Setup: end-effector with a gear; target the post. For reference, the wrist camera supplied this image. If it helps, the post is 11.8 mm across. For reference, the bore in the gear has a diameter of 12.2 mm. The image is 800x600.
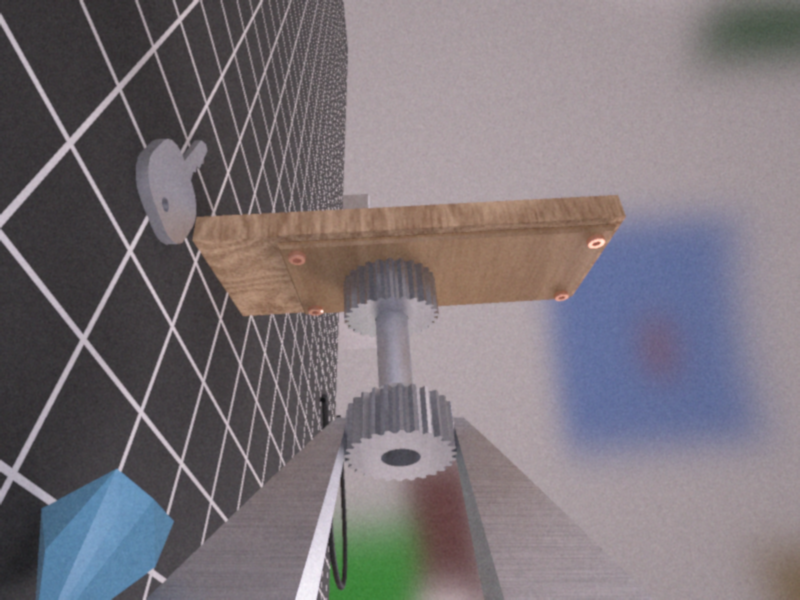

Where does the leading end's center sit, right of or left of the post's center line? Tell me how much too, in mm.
Right, 0.4 mm

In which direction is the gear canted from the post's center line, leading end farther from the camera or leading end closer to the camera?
Farther

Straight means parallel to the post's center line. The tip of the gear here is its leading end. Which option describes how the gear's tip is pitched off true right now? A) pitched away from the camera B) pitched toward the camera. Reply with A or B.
A

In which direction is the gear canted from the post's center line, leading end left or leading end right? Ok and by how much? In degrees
Right, 1°

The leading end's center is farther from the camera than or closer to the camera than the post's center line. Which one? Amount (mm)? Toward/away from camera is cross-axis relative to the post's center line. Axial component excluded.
Closer, 1.5 mm
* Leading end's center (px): (399, 412)
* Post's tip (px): (396, 388)
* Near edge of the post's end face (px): (395, 382)
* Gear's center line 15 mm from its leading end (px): (400, 456)
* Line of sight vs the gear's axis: 60°
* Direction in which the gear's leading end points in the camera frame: [-0.04, -0.72, 0.69]
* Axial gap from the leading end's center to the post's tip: 8.9 mm
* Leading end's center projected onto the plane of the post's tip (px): (397, 386)
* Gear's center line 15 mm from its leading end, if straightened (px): (402, 460)
